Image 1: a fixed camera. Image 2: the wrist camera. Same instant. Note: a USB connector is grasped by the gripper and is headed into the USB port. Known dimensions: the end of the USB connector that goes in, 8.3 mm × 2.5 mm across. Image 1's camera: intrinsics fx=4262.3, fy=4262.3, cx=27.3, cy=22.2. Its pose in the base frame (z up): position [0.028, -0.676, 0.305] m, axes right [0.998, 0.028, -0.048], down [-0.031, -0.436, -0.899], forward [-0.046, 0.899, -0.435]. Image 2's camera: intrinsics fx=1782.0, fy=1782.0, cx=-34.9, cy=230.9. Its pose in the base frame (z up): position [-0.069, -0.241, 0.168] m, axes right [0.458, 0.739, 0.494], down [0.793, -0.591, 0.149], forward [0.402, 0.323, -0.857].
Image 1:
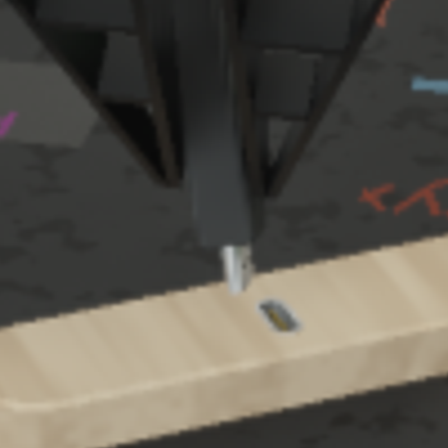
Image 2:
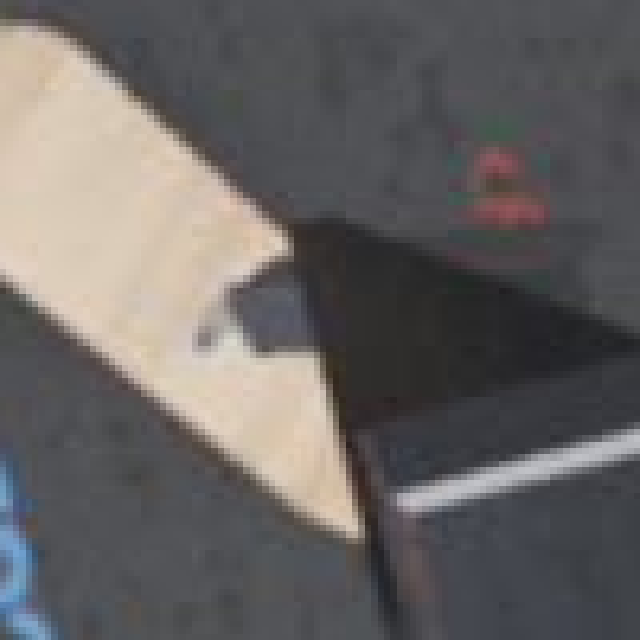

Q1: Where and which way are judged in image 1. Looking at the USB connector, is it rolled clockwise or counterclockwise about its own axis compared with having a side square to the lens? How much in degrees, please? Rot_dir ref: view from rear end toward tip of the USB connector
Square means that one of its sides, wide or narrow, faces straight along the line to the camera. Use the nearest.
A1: Unclear from this view: somewhere between 30° clockwise and 5° counterclockwise. A closer look or another angle would help.

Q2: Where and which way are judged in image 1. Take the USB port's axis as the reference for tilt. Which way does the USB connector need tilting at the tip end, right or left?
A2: Left

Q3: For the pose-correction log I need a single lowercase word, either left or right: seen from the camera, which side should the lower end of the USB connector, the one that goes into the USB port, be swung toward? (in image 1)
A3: left

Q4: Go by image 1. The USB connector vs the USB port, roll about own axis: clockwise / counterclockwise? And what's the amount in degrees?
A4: clockwise, 31°

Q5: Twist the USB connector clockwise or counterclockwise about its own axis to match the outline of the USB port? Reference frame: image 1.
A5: counterclockwise

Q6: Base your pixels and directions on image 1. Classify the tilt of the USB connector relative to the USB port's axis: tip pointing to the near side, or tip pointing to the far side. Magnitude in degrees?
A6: near side, 14°

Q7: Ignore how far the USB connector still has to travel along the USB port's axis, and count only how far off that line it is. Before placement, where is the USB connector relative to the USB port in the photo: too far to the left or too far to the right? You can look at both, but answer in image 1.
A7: It's too far to the left.

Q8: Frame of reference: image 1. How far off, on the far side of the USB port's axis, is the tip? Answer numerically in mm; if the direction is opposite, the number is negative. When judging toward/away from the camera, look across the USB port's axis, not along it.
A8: -3.1

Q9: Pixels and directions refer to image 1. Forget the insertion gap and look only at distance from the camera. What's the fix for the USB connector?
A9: Move it away from the camera.
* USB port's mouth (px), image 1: (279, 316)
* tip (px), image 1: (241, 285)
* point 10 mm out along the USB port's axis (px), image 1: (277, 253)
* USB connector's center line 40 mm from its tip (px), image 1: (196, 5)
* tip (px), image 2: (218, 309)
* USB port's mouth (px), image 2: (218, 317)
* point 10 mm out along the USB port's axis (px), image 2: (274, 334)
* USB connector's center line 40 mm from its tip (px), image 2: (527, 279)
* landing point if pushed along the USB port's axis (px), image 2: (182, 298)
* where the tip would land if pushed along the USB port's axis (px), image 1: (242, 328)

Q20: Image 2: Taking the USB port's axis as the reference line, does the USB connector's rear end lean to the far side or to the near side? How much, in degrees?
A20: far side, 3°

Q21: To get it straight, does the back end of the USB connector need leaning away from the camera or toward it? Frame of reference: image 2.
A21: Toward the camera
